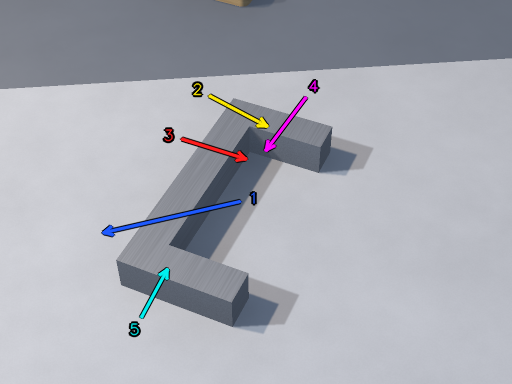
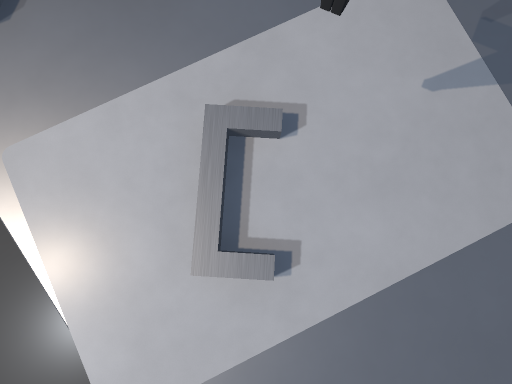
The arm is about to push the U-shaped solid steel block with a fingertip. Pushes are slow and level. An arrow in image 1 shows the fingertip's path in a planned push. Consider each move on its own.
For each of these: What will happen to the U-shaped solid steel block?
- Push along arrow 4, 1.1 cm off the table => It slides along with almost no turn.
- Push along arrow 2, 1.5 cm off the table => It slides, and turns clockwise by about 15° (seen from above).
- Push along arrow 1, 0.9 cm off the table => It slides, and turns clockwise by about 20° (seen from above).
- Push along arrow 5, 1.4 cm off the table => It slides along with almost no turn.
